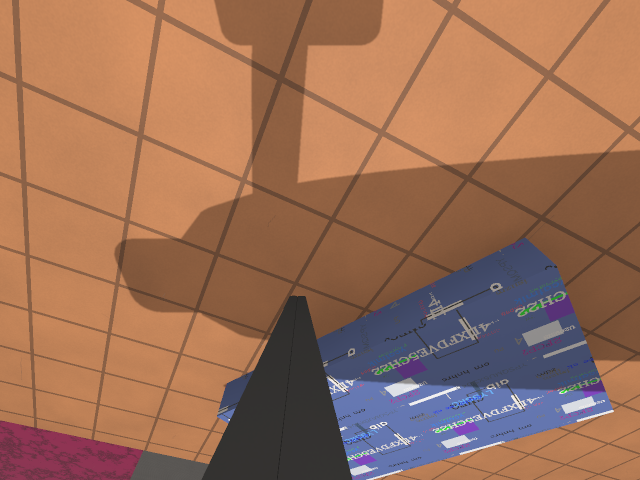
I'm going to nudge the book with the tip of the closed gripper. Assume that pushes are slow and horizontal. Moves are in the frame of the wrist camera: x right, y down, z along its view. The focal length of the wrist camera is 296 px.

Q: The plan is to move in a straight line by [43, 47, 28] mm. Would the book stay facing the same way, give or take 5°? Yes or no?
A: Yes
